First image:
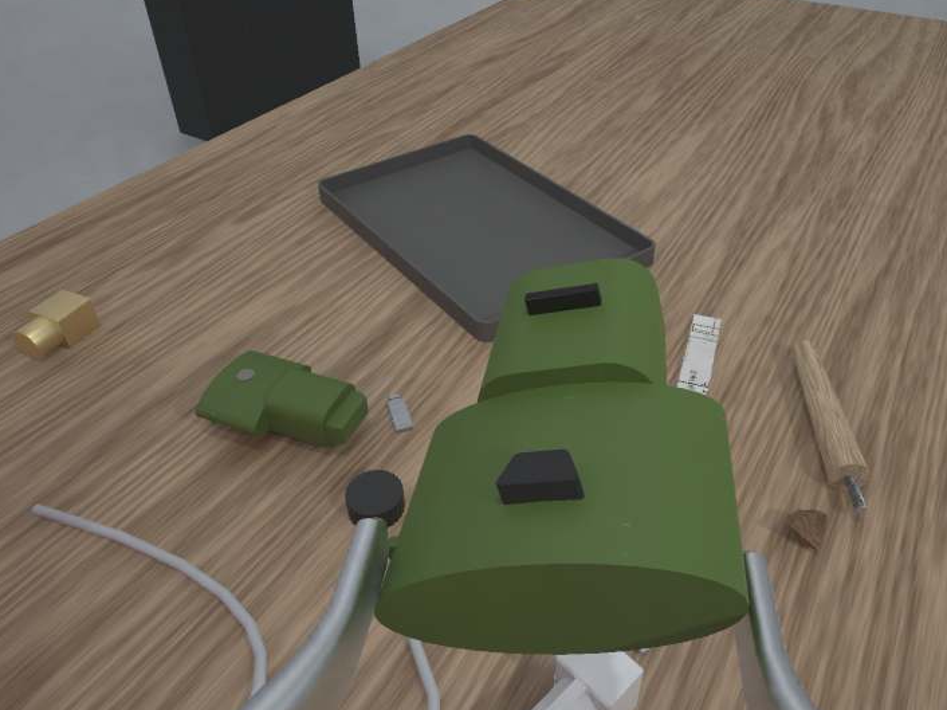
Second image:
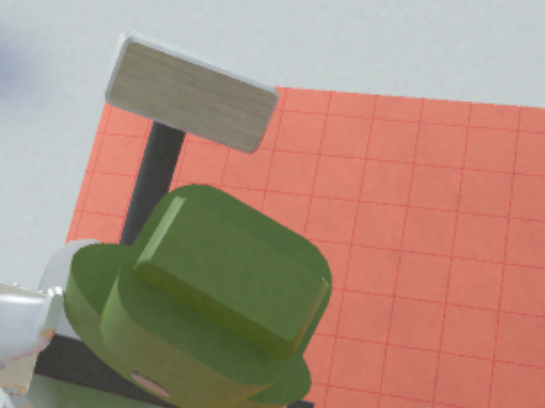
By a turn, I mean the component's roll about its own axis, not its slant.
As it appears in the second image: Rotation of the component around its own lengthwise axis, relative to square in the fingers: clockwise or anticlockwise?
Clockwise
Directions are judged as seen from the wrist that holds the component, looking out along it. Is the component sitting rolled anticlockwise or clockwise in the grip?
Anticlockwise
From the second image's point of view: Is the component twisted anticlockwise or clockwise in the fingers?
Clockwise
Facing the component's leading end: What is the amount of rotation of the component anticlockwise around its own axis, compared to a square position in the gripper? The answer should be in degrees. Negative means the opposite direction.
-15.5
